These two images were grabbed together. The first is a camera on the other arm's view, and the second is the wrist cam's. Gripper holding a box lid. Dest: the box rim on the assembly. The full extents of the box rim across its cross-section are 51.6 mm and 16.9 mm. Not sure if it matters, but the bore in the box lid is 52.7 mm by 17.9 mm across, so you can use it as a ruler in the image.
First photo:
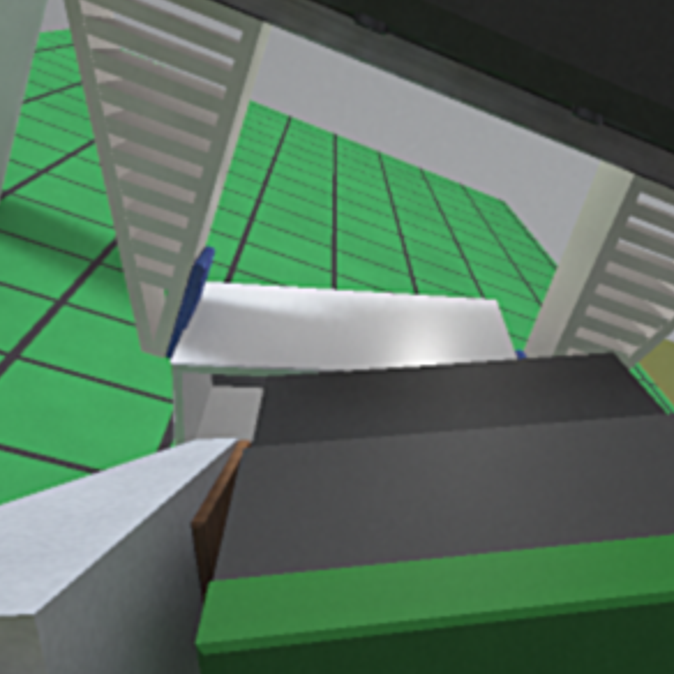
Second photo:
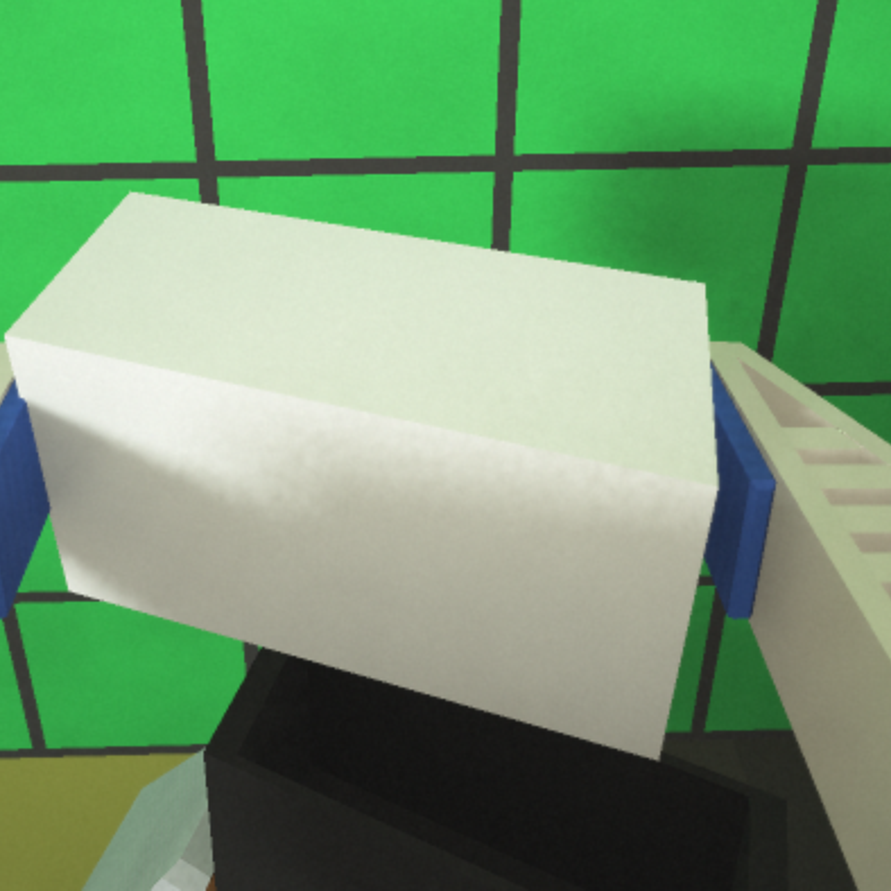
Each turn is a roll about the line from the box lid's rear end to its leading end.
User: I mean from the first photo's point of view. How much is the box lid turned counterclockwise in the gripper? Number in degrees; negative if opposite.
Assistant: 16
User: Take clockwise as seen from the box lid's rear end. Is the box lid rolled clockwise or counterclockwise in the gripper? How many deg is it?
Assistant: 16 degrees clockwise
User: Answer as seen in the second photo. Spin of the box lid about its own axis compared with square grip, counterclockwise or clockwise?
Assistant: Clockwise
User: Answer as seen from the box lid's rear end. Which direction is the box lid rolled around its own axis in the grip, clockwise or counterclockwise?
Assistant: Clockwise
